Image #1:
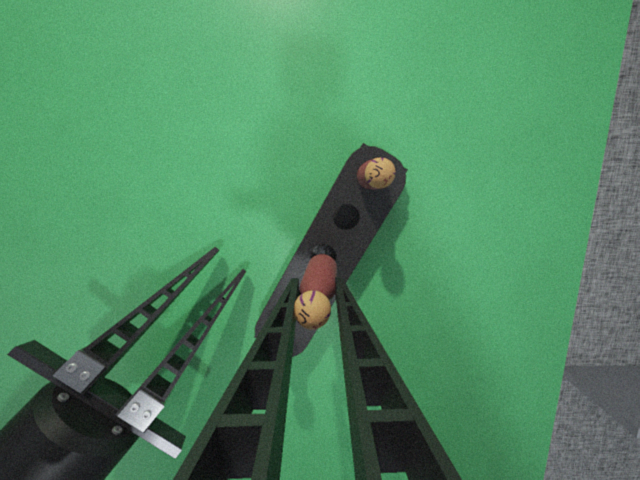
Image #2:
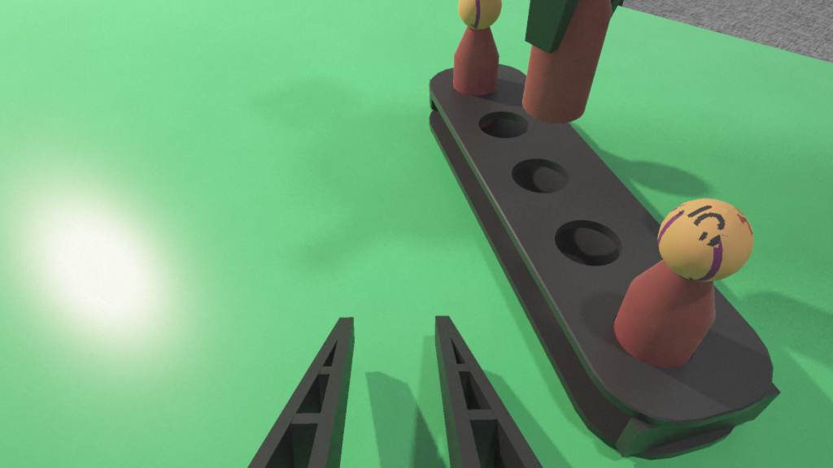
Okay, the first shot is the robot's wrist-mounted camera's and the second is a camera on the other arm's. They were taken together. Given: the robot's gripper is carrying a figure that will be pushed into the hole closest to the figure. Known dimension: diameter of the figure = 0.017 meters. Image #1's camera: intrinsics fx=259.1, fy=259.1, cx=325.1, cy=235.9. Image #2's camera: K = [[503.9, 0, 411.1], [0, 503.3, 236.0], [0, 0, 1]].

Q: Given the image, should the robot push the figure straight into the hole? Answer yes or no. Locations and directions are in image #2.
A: No. Tilt the figure's back end 5 degrees away from the camera, pivoting on its leading end. Then slide it straight in.
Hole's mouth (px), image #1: (323, 256)
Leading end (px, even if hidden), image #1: (322, 268)
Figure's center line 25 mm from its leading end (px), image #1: (317, 287)
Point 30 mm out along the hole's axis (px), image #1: (322, 271)
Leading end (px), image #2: (553, 106)
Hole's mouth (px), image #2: (540, 175)
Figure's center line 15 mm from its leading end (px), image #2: (564, 56)
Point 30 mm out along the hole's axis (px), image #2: (557, 85)
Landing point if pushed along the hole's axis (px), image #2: (540, 175)
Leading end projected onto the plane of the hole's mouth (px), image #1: (323, 256)
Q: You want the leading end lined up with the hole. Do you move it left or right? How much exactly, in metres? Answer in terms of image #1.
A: 0.0000 m
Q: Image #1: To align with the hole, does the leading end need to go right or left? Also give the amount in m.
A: 0.0000 m
